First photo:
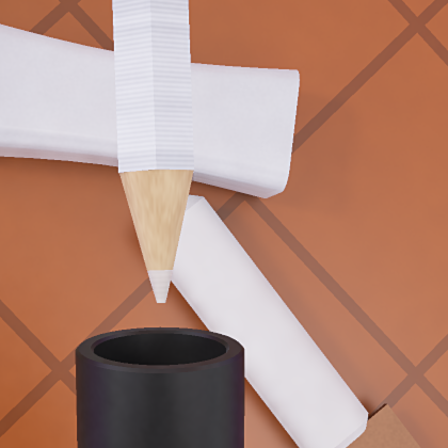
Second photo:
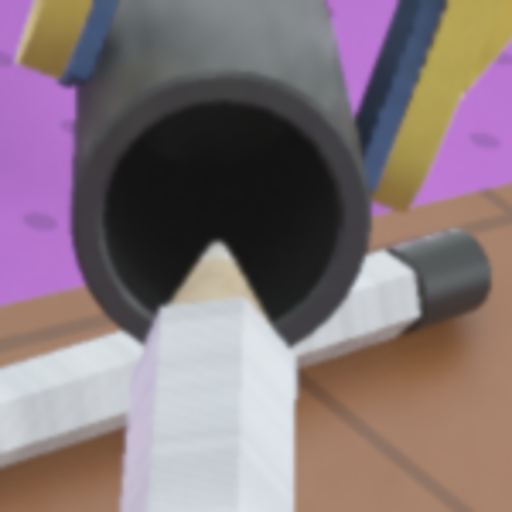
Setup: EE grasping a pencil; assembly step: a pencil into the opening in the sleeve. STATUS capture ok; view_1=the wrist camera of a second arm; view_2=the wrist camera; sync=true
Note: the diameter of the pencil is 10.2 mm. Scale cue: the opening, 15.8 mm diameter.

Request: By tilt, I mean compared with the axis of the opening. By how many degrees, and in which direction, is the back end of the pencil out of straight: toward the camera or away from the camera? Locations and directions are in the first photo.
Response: 10.4°, away from the camera

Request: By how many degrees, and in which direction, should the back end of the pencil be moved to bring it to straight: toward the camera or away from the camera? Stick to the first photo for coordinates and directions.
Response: 10.4°, toward the camera

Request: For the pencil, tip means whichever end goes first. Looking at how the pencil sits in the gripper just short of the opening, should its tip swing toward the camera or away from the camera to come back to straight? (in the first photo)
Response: Its tip should swing 10.4° away from the camera.

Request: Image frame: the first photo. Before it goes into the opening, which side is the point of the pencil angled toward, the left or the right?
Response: It's angled toward the right.
